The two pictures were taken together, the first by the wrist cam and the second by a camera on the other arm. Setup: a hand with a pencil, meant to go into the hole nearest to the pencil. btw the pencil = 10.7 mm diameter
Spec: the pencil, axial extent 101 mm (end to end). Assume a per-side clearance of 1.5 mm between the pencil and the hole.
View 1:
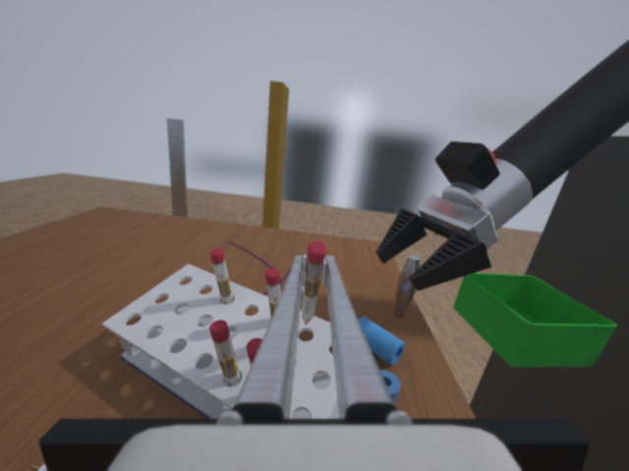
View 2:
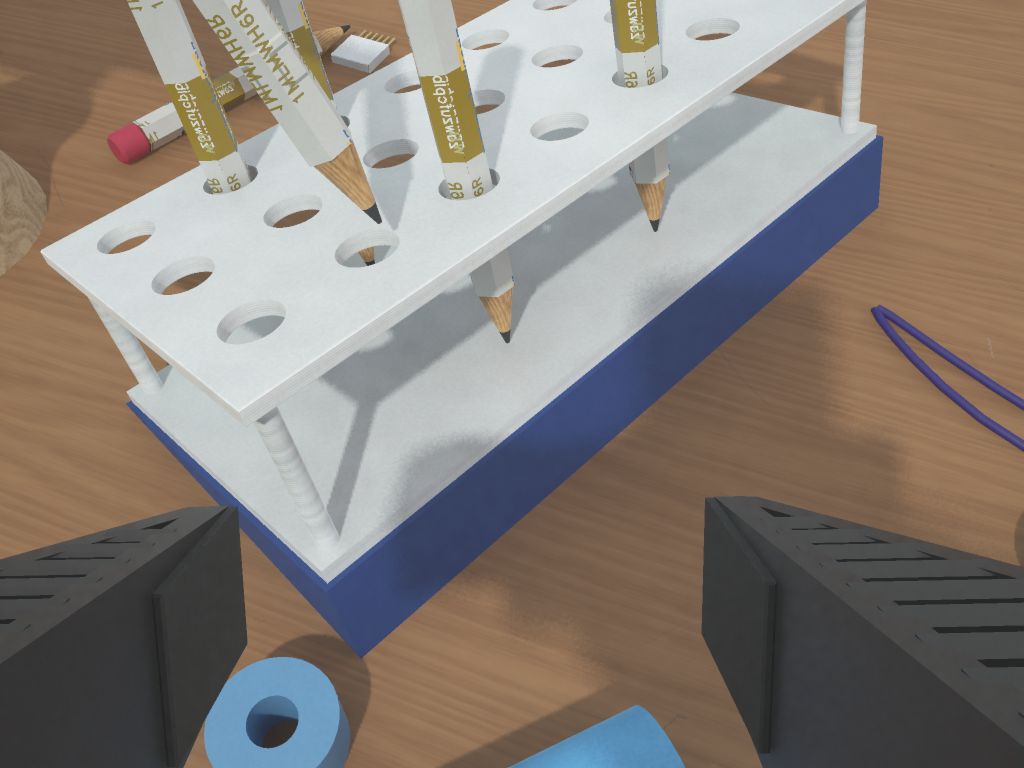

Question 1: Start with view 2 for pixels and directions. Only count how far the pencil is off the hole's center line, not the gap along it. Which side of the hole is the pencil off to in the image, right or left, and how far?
Right, 4.0 mm
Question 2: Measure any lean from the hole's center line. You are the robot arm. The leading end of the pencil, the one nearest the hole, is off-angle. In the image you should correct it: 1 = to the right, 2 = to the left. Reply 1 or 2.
2
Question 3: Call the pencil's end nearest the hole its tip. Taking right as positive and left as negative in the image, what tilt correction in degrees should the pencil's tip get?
-15°
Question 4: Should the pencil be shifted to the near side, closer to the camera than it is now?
No
